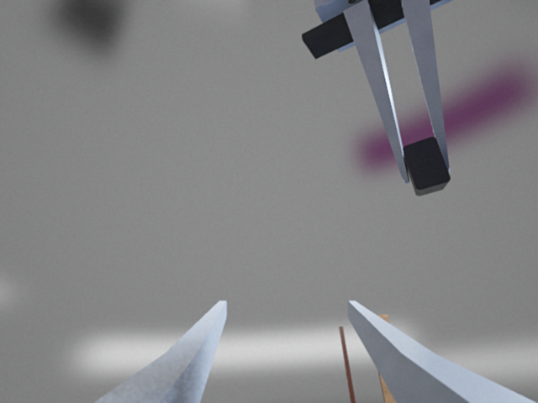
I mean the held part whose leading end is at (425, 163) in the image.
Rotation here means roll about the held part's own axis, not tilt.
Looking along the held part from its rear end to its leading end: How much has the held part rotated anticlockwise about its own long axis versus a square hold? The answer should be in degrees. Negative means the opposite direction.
-5
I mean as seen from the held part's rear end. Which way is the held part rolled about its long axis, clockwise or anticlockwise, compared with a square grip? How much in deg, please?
5 deg clockwise
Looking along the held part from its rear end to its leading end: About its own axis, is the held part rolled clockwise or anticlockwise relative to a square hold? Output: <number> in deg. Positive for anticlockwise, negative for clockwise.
-5
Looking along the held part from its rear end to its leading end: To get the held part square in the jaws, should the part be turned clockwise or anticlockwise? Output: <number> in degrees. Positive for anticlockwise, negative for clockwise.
+5
